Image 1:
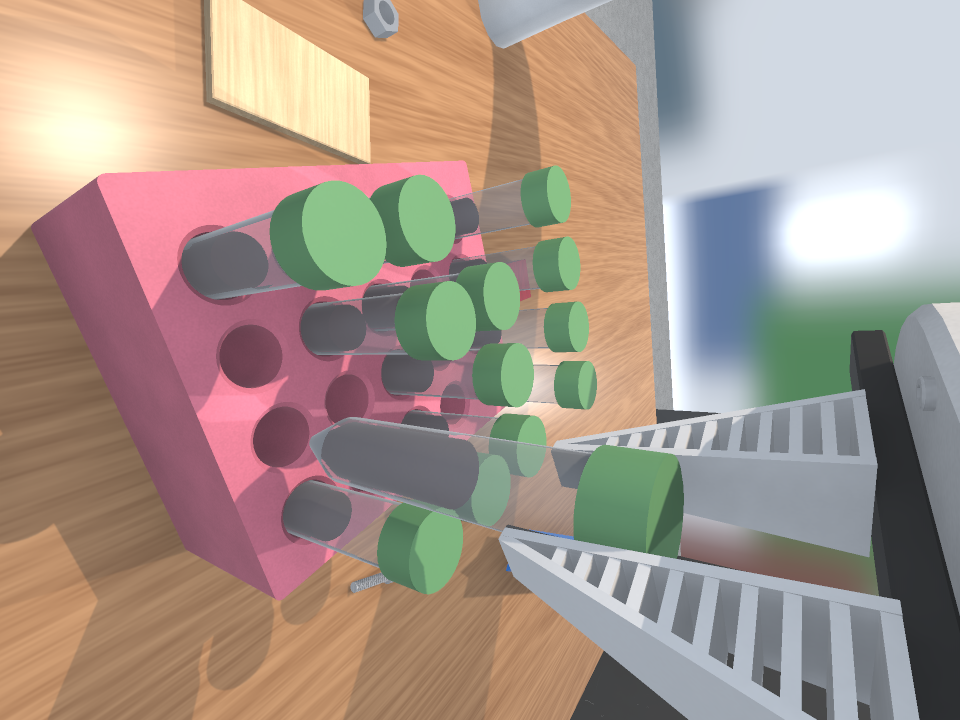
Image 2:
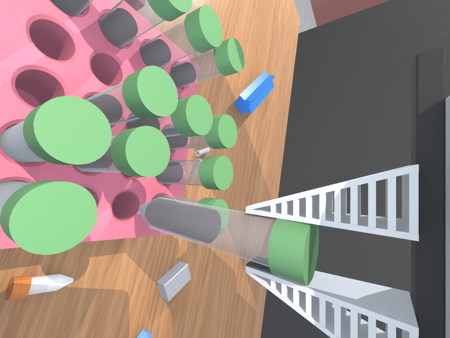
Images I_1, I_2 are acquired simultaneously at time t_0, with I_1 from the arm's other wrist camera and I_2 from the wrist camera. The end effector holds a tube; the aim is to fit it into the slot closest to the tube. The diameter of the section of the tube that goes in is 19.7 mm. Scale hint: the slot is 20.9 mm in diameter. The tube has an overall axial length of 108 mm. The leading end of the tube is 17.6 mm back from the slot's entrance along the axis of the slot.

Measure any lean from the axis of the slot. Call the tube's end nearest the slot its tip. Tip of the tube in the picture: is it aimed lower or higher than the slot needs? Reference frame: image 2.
higher
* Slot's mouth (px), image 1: [285, 437]
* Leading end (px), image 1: [316, 442]
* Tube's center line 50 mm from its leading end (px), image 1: [428, 467]
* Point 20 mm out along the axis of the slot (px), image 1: [321, 443]
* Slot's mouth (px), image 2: [127, 206]
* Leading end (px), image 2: [142, 208]
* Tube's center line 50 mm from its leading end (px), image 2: [197, 222]
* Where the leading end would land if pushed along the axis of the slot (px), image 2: [127, 206]
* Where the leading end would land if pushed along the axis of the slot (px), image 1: [285, 436]
